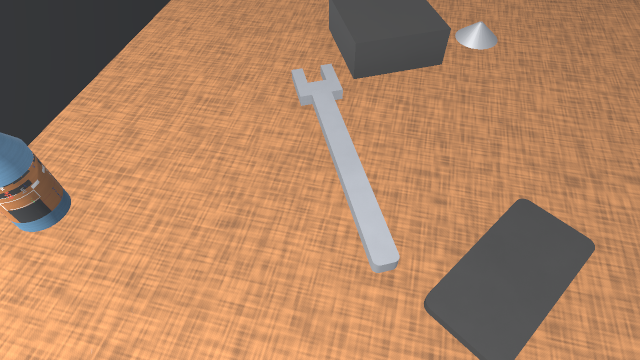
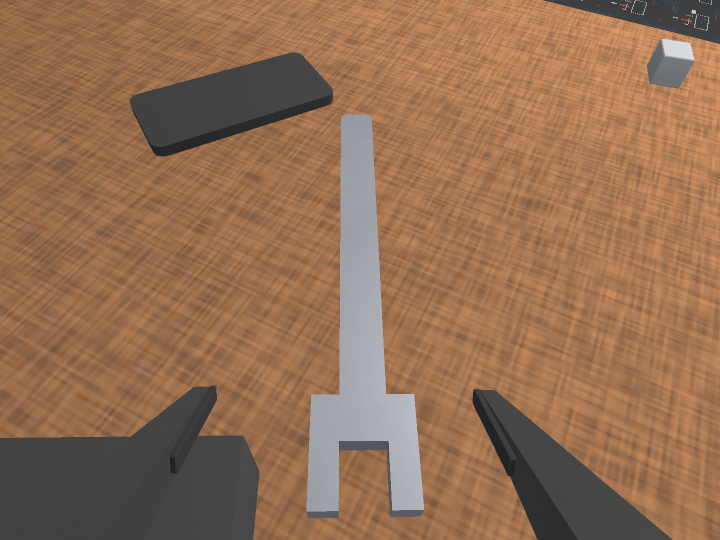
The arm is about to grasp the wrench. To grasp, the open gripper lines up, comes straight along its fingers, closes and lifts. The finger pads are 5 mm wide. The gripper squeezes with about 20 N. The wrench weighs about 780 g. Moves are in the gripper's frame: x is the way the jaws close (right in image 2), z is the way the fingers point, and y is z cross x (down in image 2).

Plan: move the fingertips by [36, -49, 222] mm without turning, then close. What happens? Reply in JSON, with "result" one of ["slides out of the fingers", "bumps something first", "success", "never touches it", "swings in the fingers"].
{"result": "bumps something first"}

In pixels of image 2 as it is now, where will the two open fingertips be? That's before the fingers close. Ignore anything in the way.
[348, 180] and [454, 182]

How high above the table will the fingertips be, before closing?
7 mm

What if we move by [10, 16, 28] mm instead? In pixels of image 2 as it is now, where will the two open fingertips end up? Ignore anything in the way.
[268, 399] and [479, 401]

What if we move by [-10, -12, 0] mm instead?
[178, 352] and [439, 356]

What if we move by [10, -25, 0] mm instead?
[250, 308] and [515, 312]
